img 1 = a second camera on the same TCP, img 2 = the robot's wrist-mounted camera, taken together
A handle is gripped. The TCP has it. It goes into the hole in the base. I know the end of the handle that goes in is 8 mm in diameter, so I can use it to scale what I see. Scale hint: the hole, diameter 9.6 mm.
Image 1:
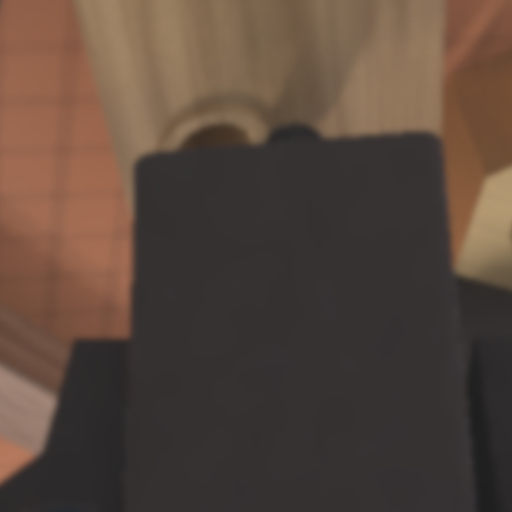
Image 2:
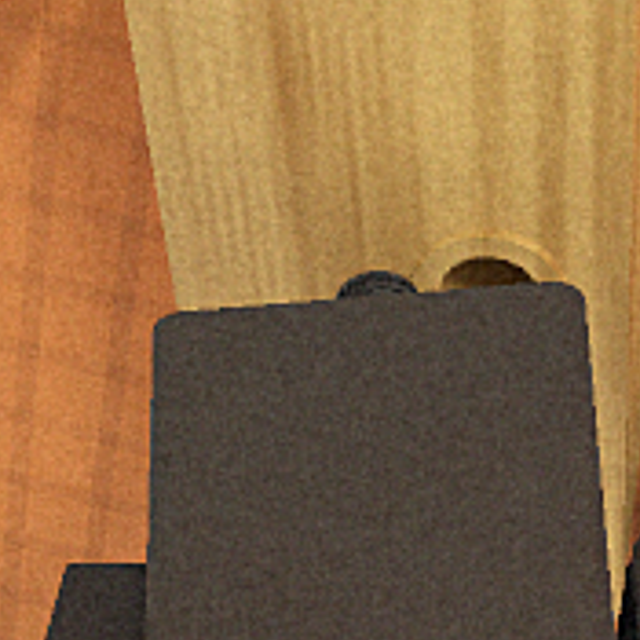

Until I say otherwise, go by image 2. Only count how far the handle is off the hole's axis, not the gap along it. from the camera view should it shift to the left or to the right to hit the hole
to the right

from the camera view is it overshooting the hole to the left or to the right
to the left

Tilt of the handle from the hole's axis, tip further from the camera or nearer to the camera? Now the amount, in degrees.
Nearer, 4°

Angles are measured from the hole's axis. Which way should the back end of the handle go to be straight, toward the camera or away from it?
Toward the camera, by 4°.

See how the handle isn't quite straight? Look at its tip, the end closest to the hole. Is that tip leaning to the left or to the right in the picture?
Left

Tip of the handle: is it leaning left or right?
Left.

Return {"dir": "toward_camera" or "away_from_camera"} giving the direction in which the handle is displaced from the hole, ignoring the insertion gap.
{"dir": "away_from_camera"}
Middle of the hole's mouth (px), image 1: (215, 152)
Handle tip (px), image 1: (294, 145)
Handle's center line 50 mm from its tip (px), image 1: (305, 479)
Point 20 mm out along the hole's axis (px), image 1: (247, 281)
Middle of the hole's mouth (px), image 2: (488, 306)
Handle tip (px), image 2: (377, 301)
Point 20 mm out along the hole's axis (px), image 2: (455, 449)
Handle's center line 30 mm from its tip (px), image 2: (386, 559)
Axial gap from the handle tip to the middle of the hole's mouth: 1.0 mm
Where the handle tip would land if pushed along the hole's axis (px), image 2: (379, 295)
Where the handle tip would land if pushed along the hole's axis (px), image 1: (292, 139)

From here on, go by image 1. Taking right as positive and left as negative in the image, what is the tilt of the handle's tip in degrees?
10°
